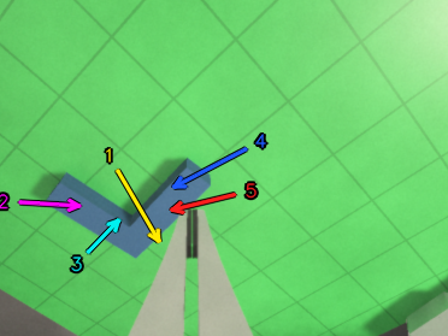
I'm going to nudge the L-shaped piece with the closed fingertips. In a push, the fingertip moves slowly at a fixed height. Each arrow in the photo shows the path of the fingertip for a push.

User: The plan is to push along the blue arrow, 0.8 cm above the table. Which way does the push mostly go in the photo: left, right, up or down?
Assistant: left

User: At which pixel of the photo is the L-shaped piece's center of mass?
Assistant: [132, 210]

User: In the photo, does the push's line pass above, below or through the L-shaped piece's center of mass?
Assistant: Through it

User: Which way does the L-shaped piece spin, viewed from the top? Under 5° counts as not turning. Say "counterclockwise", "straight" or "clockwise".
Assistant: straight
